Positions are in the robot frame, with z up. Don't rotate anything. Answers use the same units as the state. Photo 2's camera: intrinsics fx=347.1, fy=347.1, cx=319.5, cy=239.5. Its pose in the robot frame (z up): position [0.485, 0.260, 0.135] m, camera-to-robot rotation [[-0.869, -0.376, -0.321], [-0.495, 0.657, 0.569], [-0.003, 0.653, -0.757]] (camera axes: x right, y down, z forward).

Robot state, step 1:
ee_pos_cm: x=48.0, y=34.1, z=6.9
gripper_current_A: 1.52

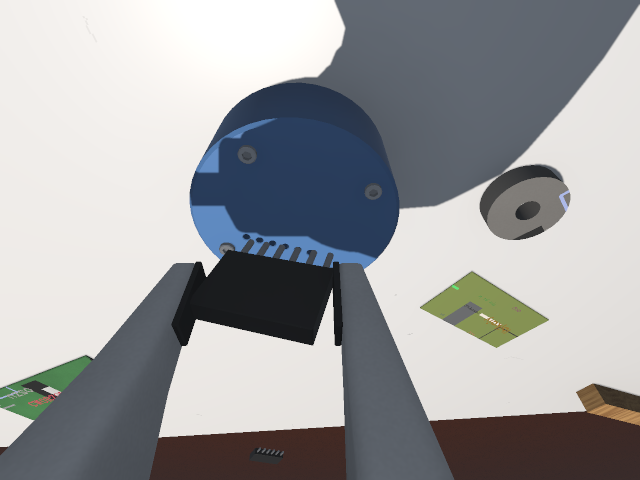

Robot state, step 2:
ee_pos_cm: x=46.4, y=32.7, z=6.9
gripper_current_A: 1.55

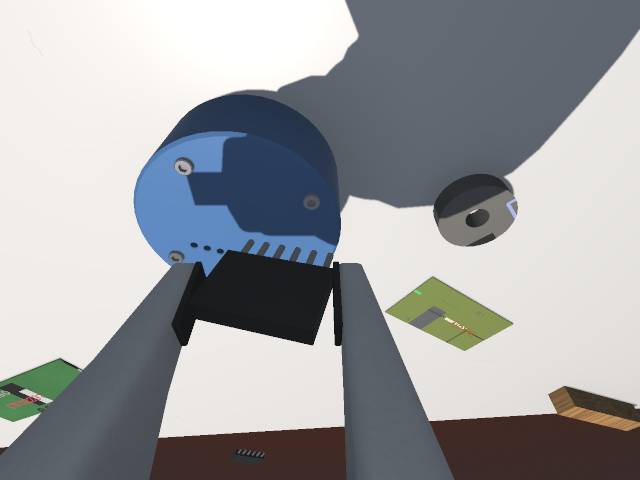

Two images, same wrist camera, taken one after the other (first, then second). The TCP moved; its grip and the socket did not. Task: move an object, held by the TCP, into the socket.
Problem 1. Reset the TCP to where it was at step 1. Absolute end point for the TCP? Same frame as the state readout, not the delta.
x=48.0, y=34.1, z=6.9

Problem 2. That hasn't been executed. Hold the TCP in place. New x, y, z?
x=46.4, y=32.7, z=6.9
